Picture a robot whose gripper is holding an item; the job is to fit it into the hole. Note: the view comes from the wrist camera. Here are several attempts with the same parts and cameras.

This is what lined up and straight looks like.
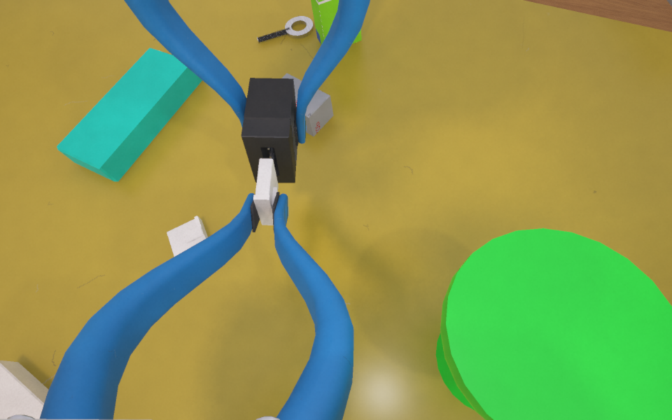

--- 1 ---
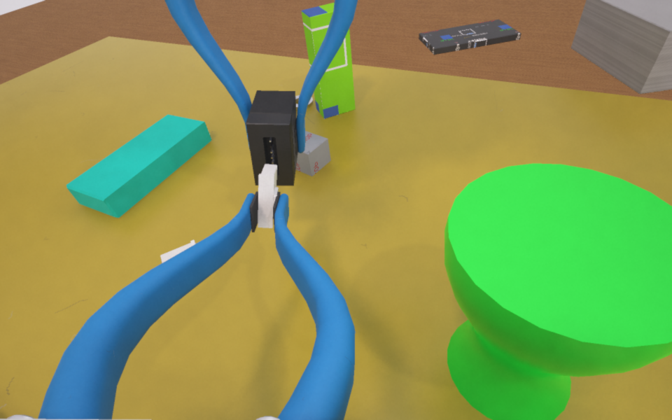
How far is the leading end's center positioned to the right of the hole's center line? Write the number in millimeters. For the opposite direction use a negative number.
2.2
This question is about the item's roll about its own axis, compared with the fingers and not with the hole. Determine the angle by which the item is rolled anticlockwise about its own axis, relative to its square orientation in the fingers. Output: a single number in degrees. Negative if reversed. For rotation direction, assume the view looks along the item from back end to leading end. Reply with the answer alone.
-4
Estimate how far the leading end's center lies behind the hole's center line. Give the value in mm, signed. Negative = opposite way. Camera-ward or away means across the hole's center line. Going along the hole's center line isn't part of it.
6.9
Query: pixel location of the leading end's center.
[270, 186]
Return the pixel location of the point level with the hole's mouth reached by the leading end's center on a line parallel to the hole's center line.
[273, 169]
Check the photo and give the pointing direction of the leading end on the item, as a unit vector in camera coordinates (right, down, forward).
[-0.06, -0.39, 0.92]

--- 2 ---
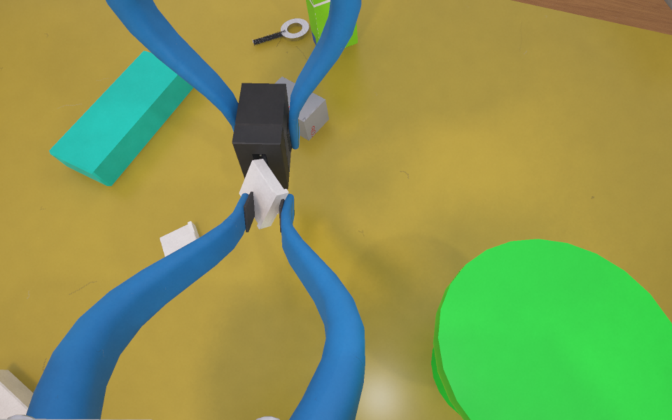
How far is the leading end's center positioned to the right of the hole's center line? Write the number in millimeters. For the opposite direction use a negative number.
-4.7
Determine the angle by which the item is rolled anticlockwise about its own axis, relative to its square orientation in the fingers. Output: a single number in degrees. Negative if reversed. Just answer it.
-29
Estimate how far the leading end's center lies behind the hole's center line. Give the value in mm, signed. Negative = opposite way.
1.3
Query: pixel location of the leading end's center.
[250, 176]
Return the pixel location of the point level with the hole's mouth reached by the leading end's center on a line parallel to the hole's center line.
[251, 168]
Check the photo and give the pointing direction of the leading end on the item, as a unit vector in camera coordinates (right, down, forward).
[-0.55, -0.76, 0.34]

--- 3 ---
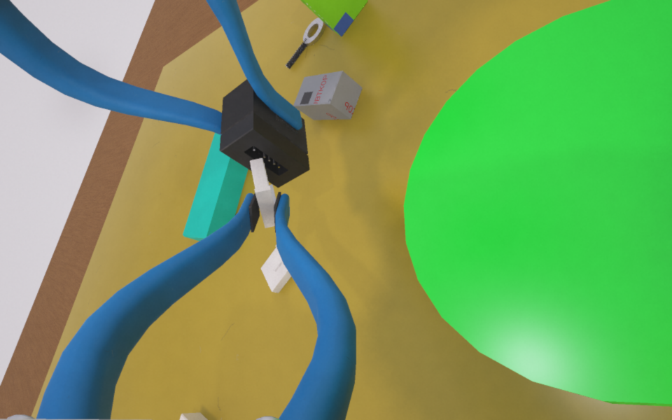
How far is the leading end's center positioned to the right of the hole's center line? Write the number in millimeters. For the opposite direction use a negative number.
-2.8
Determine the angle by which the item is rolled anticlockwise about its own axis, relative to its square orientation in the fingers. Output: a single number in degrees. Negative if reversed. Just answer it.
3
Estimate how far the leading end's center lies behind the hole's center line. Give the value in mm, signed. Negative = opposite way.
8.0
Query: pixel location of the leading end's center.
[260, 176]
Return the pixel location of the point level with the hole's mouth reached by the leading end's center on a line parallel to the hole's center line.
[260, 173]
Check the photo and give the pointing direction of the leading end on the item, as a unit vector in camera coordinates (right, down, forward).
[-0.27, -0.74, 0.62]

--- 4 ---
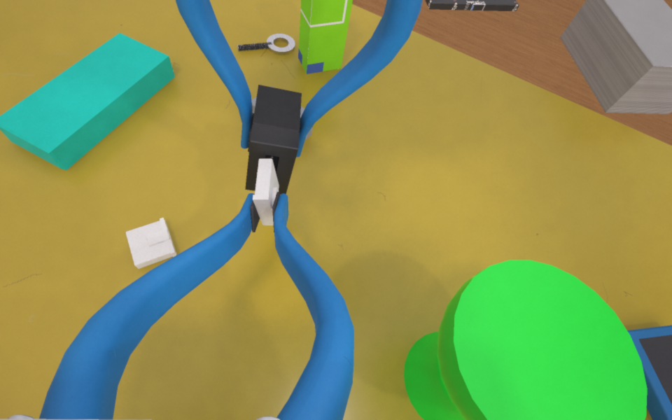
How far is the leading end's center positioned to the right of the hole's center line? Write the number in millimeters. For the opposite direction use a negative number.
0.0
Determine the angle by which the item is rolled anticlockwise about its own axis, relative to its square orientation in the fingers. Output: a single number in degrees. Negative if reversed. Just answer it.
1
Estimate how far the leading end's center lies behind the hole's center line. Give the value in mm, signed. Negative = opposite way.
0.0
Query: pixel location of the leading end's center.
[269, 172]
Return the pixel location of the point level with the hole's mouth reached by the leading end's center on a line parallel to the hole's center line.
[269, 171]
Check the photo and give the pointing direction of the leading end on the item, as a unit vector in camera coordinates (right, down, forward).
[0.01, -0.89, 0.47]

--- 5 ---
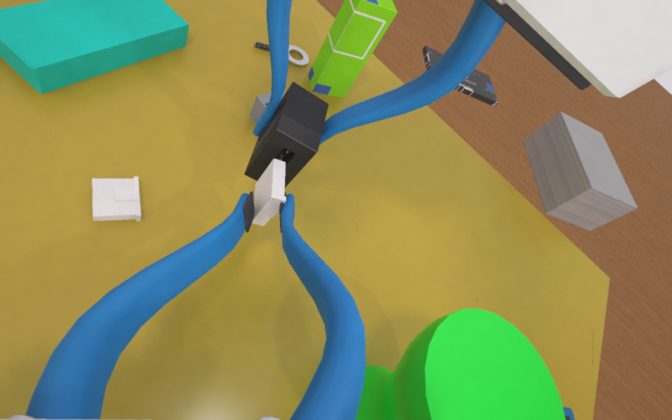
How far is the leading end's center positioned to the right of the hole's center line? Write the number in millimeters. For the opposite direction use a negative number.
-2.4
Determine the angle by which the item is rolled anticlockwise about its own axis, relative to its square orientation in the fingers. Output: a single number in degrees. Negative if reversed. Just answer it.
-30
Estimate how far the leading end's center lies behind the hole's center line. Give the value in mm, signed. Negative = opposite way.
3.2
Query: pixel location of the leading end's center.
[269, 173]
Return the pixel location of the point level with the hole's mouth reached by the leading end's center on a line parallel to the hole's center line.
[271, 167]
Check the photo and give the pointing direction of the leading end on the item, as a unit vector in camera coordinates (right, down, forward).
[-0.04, -0.86, 0.51]

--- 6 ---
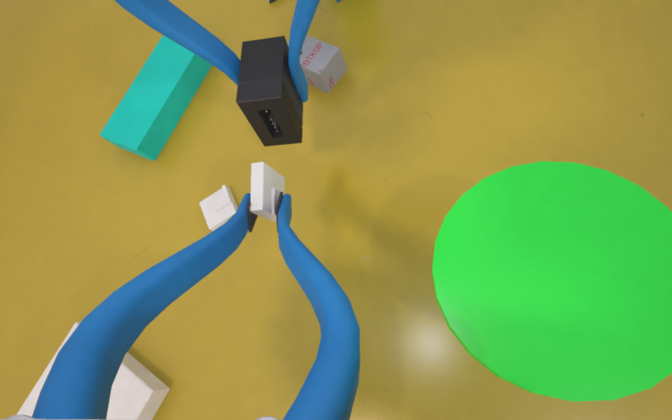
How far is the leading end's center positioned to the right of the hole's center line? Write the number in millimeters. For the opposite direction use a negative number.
0.0
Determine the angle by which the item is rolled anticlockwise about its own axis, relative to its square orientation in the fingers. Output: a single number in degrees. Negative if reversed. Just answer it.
17
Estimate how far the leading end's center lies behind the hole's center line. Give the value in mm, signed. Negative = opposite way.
0.0
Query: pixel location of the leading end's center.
[268, 170]
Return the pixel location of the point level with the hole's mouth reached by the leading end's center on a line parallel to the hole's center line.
[271, 124]
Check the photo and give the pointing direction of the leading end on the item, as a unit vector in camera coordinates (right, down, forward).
[-0.03, -0.97, 0.22]

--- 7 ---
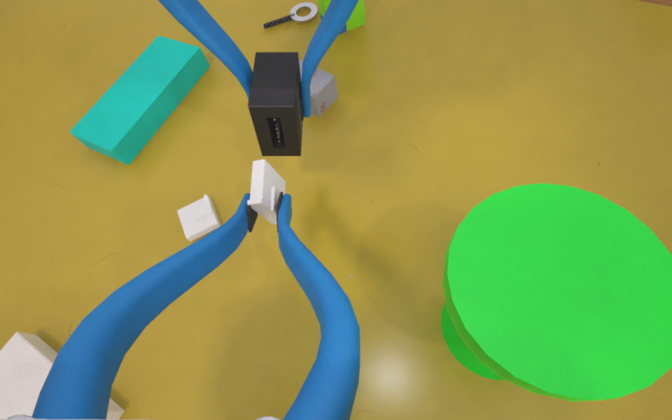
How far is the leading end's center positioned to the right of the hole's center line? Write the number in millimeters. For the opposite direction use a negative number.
-1.2
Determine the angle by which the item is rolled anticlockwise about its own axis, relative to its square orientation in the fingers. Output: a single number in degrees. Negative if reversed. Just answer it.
18
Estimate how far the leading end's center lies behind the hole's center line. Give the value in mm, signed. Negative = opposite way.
1.2
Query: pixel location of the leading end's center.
[270, 171]
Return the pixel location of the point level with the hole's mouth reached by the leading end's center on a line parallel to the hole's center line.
[273, 135]
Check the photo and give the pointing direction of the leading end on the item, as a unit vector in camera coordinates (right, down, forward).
[-0.01, -0.92, 0.38]
